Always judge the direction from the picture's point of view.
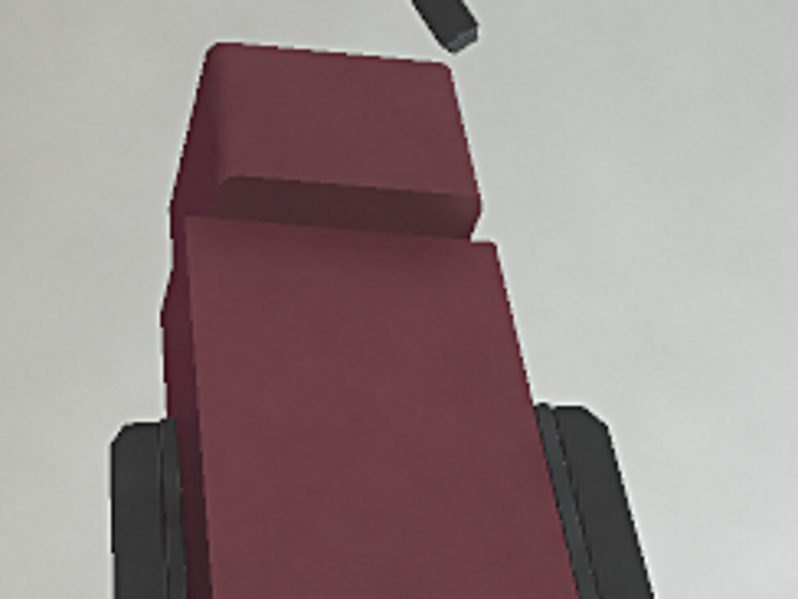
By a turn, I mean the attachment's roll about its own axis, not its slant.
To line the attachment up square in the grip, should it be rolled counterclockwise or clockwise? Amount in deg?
10° counterclockwise
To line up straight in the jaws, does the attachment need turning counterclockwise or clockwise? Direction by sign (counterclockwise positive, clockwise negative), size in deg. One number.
10
